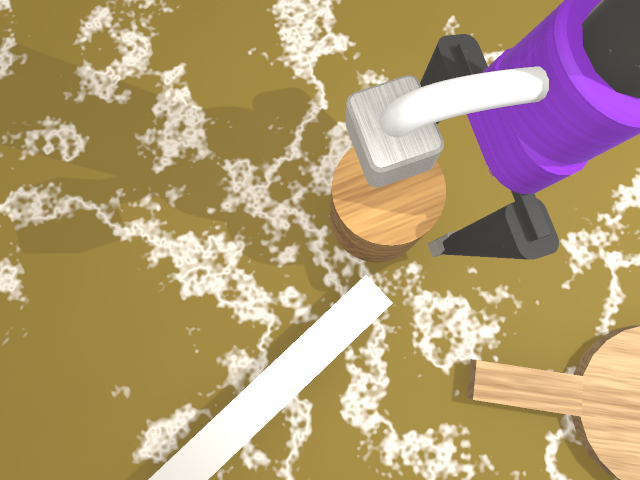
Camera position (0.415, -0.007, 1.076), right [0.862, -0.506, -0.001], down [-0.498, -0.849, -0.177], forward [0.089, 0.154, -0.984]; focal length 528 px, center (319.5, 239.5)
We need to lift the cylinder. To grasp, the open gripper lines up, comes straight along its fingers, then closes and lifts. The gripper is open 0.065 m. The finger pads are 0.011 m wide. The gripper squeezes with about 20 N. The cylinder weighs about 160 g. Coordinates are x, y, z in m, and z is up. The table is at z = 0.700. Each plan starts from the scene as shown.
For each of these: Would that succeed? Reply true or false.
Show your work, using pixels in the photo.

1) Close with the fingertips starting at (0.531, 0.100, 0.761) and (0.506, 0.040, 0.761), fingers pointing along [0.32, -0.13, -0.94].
Open fingertips: (392, 93) and (409, 191)
Their height above the table: 0.061 m
Way in: a finger hits the cylinder at (396, 202).
Answer: false

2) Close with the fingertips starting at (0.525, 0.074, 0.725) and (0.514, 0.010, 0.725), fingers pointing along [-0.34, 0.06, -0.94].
Open fingertips: (397, 151) and (434, 237)
Their height above the table: 0.025 m
Way in: clear.
The fingers overlap it by 0.036 m from their tips.
They only catch its edge, so the first finger pushes it aside.
Answer: false
